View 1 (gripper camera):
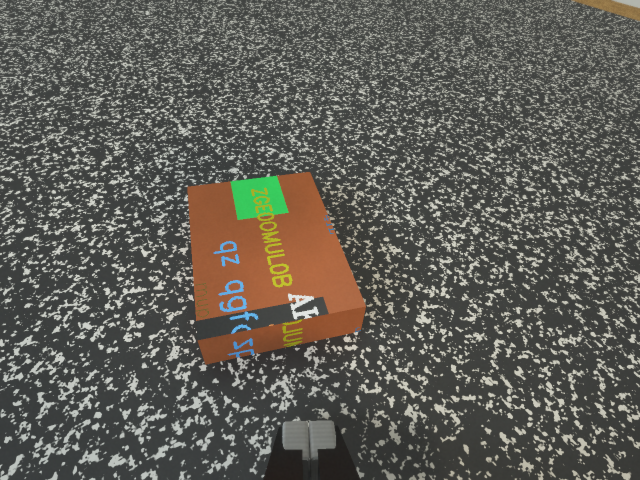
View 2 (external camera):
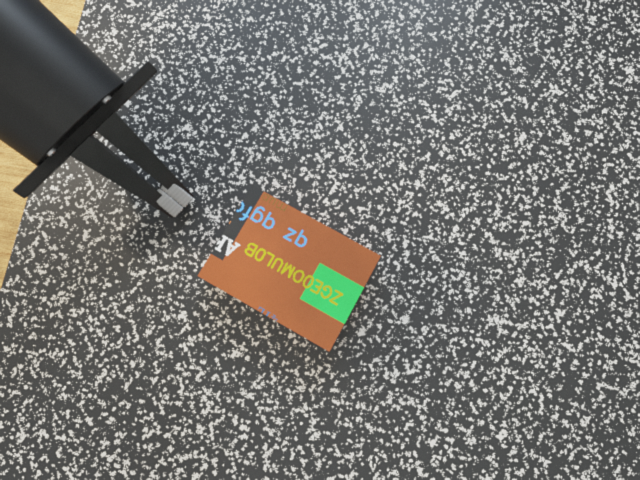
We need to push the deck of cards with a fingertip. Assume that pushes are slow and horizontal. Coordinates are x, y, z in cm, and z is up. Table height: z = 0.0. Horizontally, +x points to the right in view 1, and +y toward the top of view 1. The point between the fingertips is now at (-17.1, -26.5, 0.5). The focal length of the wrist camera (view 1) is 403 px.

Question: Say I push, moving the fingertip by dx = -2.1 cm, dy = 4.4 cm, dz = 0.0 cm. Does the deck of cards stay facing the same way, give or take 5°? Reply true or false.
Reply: false
